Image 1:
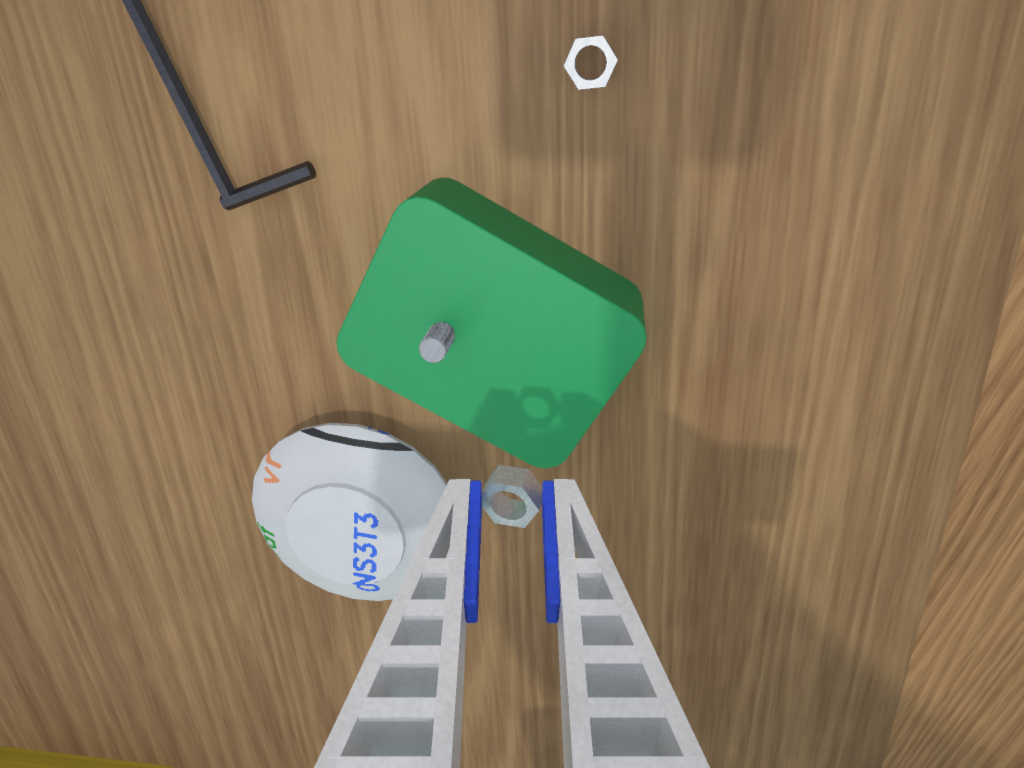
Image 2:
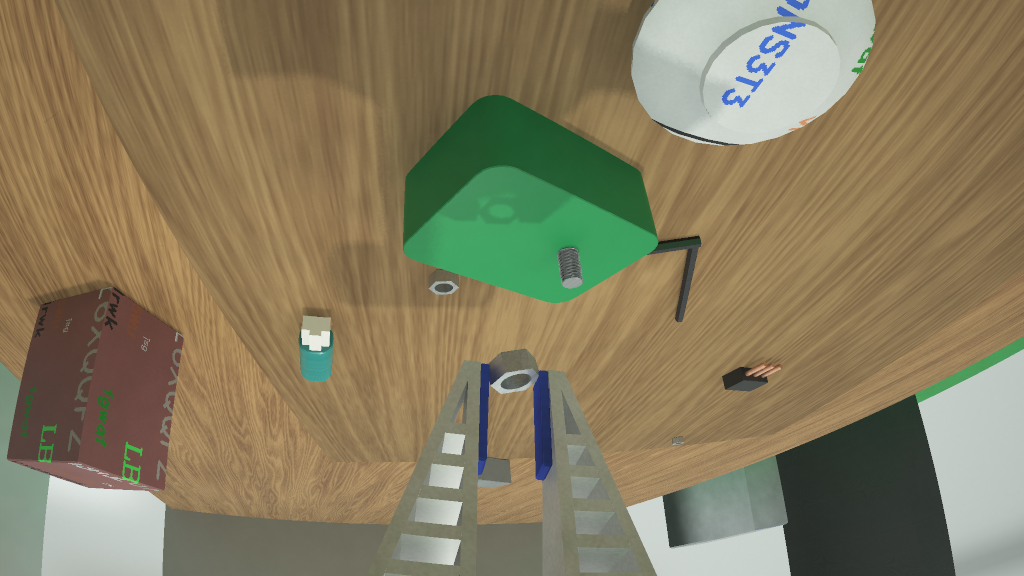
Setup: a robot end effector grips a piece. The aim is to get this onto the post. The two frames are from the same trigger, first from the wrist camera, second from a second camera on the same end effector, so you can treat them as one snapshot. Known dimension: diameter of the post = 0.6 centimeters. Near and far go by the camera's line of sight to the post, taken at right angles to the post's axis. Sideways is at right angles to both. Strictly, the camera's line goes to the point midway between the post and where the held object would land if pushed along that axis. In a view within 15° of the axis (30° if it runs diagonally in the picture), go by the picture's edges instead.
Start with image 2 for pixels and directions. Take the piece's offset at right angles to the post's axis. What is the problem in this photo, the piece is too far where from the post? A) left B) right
A

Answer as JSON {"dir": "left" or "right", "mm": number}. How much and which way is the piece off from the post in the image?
{"dir": "left", "mm": 16.8}

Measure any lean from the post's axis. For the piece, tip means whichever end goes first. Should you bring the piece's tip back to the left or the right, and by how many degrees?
The right, 10°

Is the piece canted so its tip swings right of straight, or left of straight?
Left

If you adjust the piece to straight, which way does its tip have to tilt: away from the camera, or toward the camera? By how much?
Toward the camera, 6 degrees

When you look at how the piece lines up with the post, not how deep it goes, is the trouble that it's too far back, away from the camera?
No

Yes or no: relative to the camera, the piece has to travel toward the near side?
No
